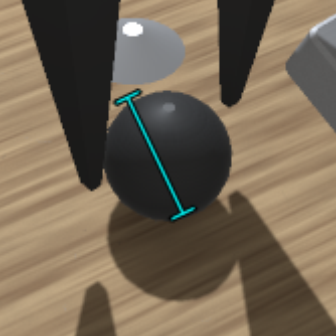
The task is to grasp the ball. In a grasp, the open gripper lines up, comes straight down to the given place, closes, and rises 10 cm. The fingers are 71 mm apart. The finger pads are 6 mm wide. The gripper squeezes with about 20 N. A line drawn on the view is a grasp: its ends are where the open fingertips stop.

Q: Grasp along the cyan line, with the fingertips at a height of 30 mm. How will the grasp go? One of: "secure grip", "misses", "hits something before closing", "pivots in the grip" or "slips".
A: secure grip
